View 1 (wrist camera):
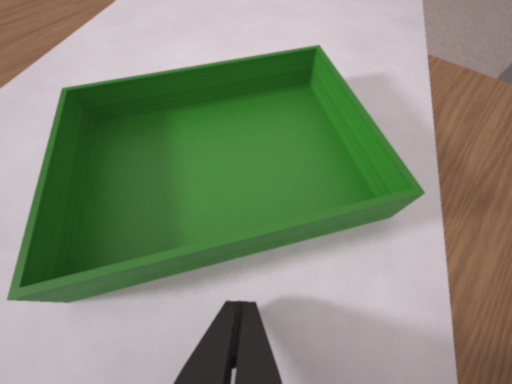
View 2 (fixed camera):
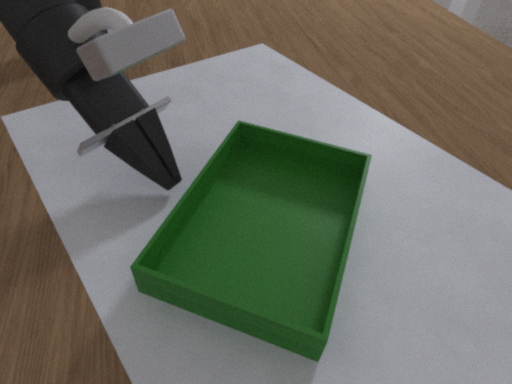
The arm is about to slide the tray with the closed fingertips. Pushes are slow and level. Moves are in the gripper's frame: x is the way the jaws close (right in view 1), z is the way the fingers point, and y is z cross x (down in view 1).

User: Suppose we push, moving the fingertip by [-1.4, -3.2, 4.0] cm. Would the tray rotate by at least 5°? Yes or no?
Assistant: No

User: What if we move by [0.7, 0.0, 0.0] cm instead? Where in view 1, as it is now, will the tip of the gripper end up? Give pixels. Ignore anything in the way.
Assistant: [254, 306]

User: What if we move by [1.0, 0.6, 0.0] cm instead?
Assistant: [261, 315]

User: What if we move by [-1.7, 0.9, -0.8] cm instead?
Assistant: [206, 332]

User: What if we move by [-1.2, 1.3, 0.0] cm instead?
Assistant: [219, 322]
